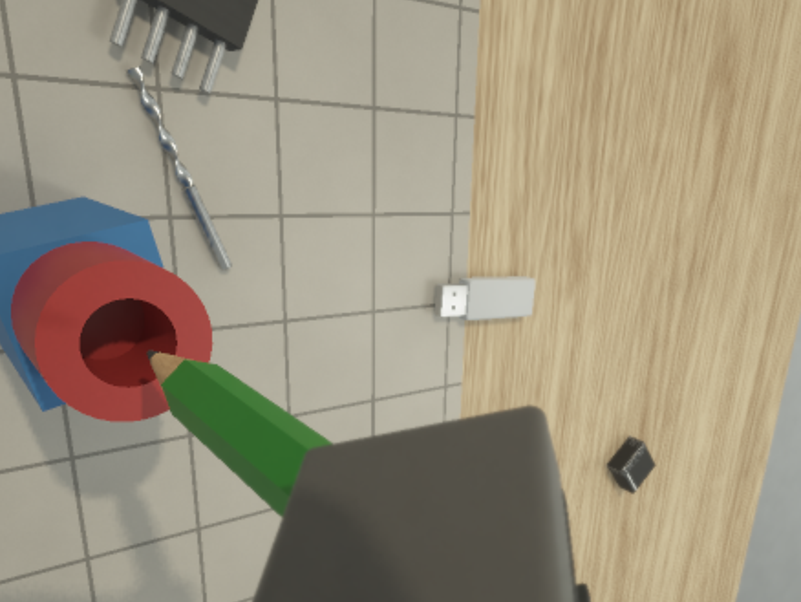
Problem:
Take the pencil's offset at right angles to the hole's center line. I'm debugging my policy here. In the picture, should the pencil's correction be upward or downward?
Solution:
Downward
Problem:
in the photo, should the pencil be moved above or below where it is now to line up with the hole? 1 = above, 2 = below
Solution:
2
